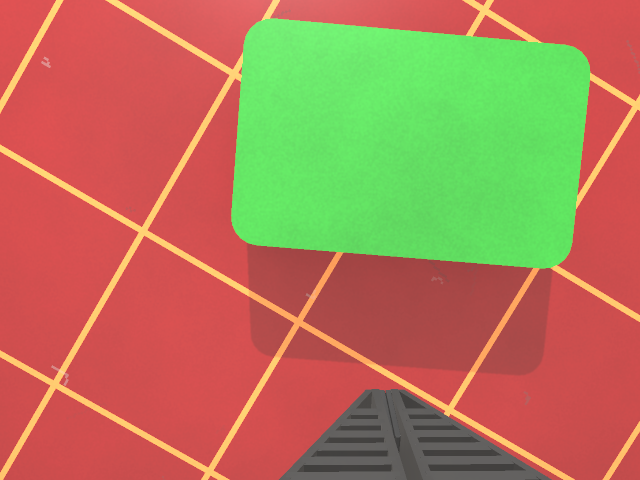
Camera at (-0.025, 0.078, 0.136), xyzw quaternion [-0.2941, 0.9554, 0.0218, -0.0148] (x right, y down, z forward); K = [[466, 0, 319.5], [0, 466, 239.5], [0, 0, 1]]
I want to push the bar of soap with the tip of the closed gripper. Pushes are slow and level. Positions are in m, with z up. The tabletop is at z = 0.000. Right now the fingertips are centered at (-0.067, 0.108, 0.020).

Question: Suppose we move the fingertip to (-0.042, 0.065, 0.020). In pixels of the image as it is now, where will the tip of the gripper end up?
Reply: (398, 212)

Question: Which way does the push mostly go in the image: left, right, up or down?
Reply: up

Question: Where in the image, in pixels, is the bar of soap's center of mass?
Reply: (400, 152)

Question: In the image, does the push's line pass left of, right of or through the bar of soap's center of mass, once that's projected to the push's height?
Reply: Through it

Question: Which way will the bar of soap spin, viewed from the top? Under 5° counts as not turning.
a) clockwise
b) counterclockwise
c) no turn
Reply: c

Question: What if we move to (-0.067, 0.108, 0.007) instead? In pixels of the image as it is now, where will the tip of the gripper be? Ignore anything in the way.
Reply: (376, 387)

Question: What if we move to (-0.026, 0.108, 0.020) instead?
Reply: (248, 315)

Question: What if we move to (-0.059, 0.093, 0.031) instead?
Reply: (398, 351)

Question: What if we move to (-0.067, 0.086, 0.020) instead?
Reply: (433, 334)
